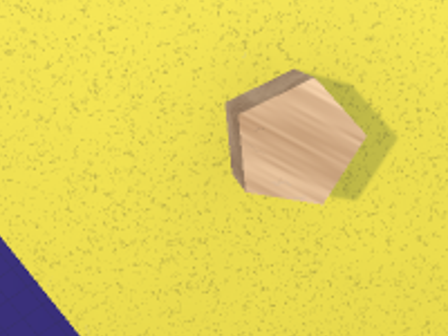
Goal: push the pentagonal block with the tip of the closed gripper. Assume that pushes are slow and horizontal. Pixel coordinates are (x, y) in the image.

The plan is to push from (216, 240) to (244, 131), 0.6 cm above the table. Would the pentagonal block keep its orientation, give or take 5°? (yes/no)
no
